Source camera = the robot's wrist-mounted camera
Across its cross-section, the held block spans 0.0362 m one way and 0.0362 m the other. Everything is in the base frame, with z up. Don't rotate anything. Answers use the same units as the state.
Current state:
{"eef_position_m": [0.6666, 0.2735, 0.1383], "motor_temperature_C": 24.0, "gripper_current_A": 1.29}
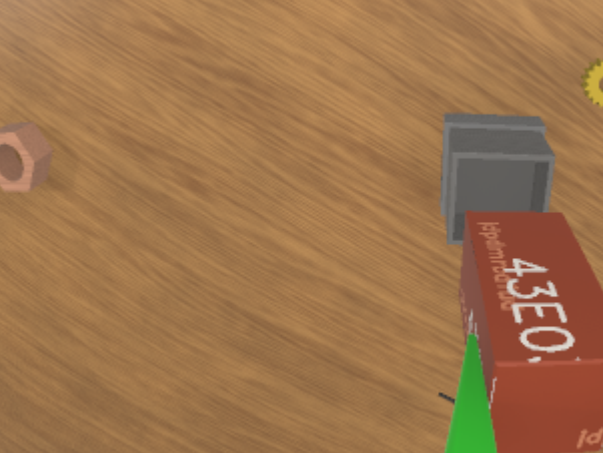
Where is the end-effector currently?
[0.6666, 0.2735, 0.1383]
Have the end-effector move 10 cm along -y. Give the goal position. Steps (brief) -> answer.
Now at [0.6666, 0.2735, 0.1383]
Move by [0.0000, -0.1000, 0.0000]
x: 0.6666 + 0.0000 = 0.6666
y: 0.2735 - 0.1000 = 0.1735
z: 0.1383 + 0.0000 = 0.1383
Answer: [0.6666, 0.1735, 0.1383]
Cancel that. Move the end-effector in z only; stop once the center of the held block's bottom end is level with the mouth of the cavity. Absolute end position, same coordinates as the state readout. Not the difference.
[0.6666, 0.2735, 0.1039]
